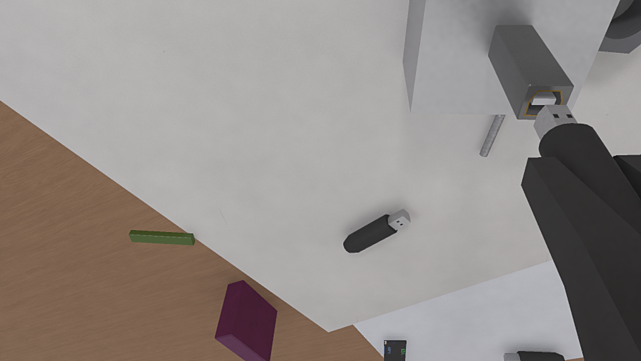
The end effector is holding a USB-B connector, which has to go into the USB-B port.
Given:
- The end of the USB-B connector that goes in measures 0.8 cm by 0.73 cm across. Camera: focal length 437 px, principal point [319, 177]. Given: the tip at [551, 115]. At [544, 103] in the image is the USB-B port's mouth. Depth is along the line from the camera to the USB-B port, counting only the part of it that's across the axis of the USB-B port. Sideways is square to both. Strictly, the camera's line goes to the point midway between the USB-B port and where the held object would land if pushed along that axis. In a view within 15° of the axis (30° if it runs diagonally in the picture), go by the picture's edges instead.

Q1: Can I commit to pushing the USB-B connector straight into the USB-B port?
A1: Yes. It's lined up and straight, so guide it straight in.
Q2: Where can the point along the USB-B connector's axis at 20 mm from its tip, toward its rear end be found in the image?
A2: [577, 161]
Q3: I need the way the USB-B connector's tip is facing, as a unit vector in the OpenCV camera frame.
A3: [0.07, -0.68, 0.73]
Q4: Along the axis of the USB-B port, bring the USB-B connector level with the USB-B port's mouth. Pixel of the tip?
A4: [544, 103]
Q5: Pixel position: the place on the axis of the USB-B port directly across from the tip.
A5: [551, 115]
